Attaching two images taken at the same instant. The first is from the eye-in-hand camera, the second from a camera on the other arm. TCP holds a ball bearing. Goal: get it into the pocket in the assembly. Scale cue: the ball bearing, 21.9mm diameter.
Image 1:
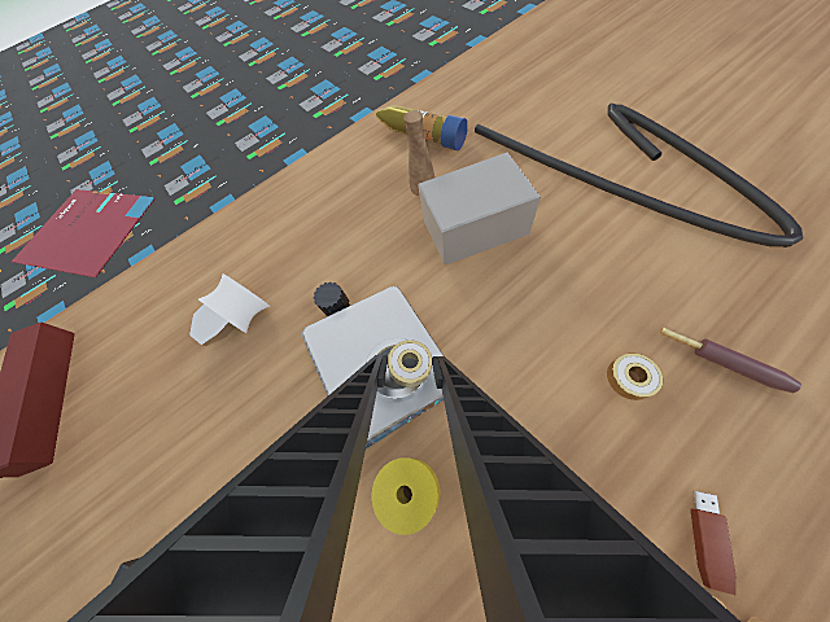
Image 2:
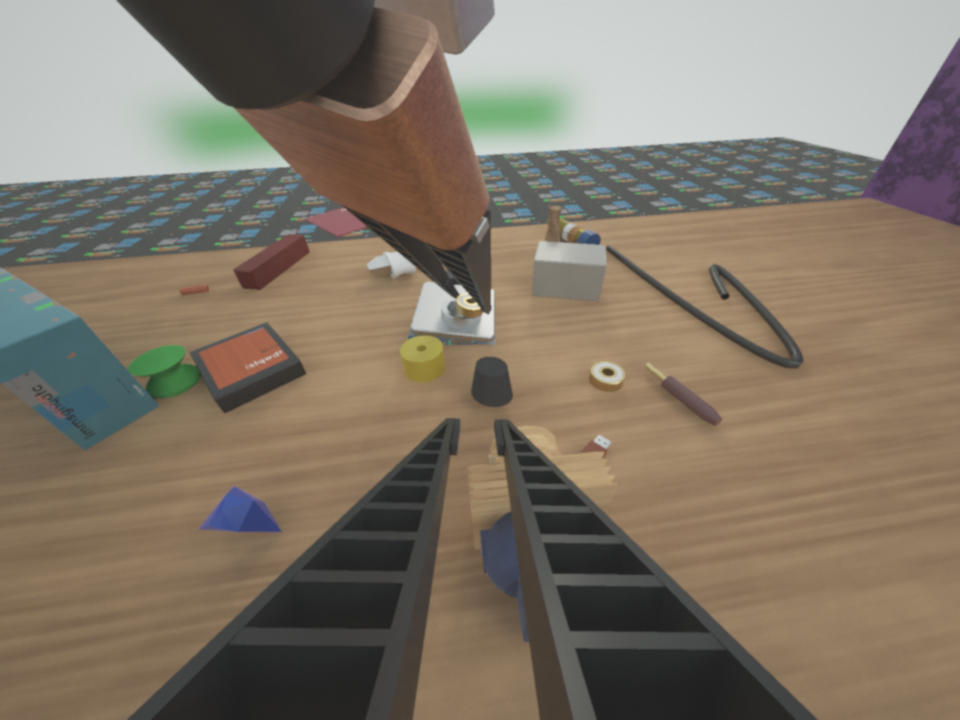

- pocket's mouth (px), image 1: (396, 366)
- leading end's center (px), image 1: (409, 365)
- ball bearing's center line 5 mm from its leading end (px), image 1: (409, 362)
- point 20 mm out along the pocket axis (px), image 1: (393, 351)
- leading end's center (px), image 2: (469, 309)
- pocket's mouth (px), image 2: (462, 307)
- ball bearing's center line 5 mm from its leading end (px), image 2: (470, 304)
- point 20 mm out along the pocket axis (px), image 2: (464, 284)
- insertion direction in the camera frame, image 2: [-0.11, 0.75, 0.66]
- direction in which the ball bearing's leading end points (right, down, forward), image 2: [-0.15, 0.73, 0.67]
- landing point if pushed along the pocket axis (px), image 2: (469, 311)
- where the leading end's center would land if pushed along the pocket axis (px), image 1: (409, 366)

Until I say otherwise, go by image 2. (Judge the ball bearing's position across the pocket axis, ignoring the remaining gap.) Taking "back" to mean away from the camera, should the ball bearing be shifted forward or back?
back

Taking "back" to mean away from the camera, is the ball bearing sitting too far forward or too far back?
too far forward

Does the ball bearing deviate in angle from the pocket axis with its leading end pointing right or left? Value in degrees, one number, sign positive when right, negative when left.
-3

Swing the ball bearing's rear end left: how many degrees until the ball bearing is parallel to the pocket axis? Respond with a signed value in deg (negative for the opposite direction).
3

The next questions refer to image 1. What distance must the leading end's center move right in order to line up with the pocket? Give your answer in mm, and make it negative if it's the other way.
-6.8

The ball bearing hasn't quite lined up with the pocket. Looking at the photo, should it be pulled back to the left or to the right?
It should be pulled back to the left.
